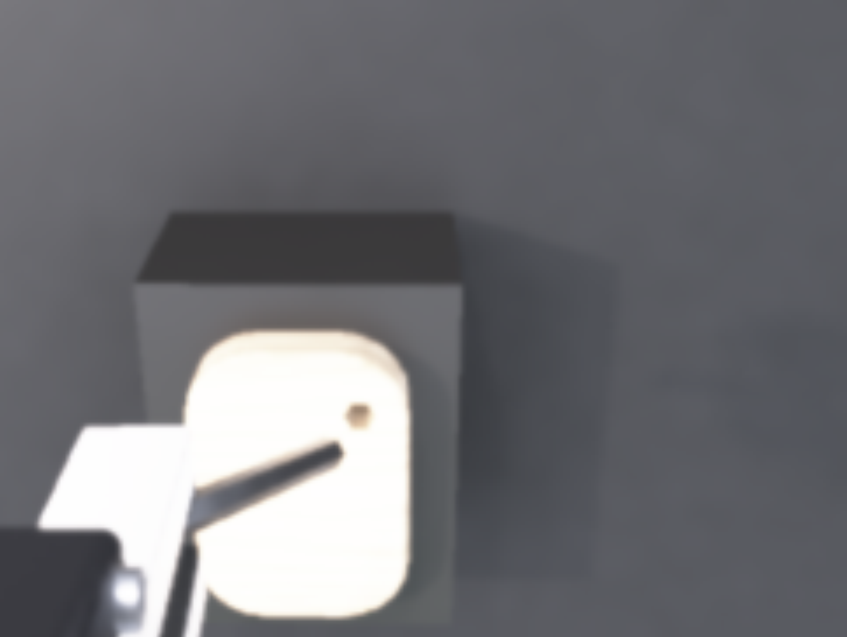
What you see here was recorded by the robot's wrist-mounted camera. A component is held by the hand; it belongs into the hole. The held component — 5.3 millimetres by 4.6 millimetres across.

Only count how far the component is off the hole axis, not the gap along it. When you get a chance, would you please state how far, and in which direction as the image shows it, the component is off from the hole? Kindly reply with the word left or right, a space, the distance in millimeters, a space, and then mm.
left 3.9 mm
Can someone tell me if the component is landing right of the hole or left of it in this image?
It's landing left of it.
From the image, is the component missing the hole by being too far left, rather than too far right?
Yes
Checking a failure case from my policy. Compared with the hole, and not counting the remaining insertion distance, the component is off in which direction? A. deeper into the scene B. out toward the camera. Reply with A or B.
B
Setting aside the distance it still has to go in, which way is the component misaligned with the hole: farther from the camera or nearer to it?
Nearer
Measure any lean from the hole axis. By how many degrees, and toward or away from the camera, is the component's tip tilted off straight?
15 degrees, away from the camera.
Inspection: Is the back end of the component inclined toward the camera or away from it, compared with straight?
The back end is inclined 15° toward the camera.
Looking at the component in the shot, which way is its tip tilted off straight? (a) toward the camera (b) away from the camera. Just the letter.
b
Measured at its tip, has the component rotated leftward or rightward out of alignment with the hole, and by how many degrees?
Rightward, 26°
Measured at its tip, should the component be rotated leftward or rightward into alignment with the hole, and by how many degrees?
Leftward, 26°
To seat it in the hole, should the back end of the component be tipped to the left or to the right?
right
